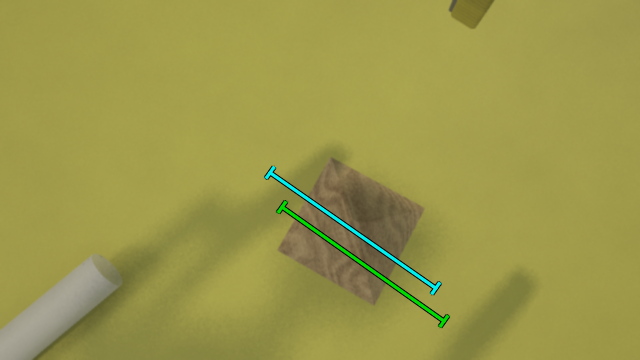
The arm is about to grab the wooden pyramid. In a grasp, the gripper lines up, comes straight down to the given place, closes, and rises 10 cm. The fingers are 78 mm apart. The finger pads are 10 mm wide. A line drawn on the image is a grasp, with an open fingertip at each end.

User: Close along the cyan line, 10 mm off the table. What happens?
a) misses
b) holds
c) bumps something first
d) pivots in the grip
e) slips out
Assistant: e
